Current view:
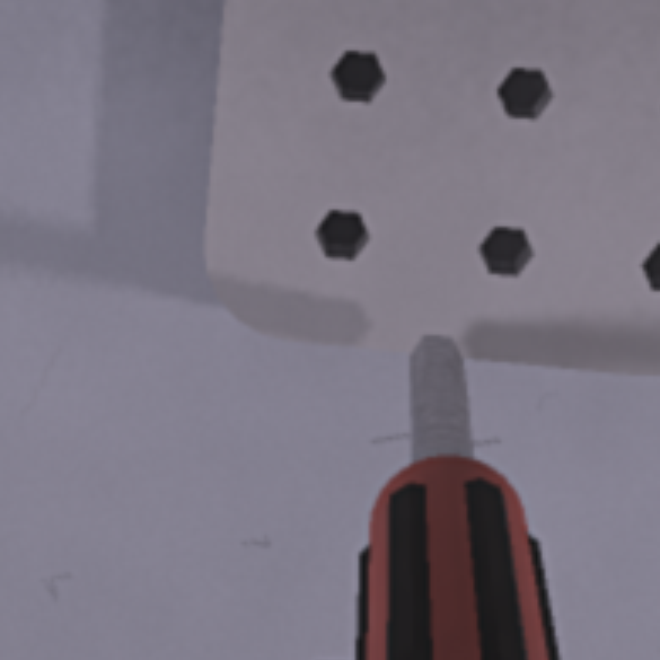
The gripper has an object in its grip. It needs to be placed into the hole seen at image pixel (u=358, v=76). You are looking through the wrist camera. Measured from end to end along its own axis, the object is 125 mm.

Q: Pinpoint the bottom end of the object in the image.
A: (436, 357)

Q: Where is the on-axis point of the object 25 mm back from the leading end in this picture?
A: (440, 425)

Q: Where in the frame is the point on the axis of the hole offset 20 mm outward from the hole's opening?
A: (355, 107)

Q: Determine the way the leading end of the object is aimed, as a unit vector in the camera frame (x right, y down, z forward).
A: [0.00, -0.26, 0.97]

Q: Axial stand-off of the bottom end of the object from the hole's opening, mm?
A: Unclear from nearly end-on: probably 0 to 23 mm. A look from the side would help.

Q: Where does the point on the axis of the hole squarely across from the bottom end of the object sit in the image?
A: (357, 86)

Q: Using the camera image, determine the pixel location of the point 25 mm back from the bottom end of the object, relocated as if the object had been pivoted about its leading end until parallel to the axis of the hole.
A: (440, 425)

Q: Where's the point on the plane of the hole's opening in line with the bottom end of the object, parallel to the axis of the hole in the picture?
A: (434, 341)

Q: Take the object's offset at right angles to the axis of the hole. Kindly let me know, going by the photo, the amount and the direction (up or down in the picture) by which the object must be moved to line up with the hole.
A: Up, 30 mm

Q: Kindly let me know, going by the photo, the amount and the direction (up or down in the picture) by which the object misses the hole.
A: Down, 30 mm

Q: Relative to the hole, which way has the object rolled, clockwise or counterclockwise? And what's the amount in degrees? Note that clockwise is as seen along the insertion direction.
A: 2° counterclockwise
